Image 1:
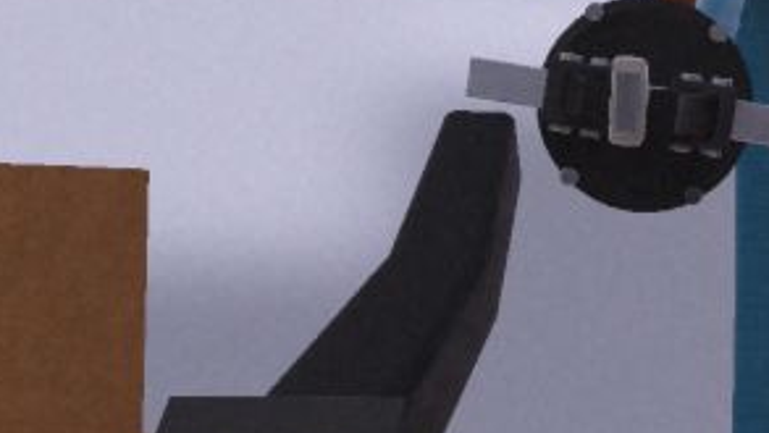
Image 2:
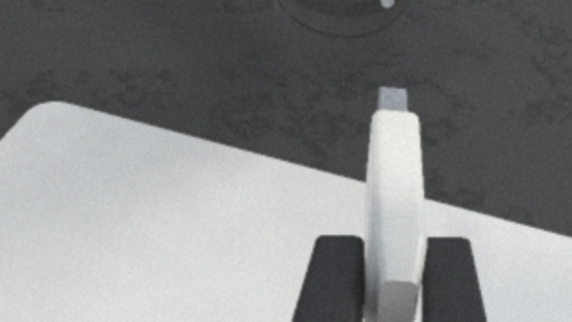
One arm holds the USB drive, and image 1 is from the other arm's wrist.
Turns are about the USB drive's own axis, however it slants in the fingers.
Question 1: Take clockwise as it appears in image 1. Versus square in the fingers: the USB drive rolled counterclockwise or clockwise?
Counterclockwise
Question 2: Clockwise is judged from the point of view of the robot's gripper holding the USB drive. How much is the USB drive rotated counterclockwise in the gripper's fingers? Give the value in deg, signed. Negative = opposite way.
-6
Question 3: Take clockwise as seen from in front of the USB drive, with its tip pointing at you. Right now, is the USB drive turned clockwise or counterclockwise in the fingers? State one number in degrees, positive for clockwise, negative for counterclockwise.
-6
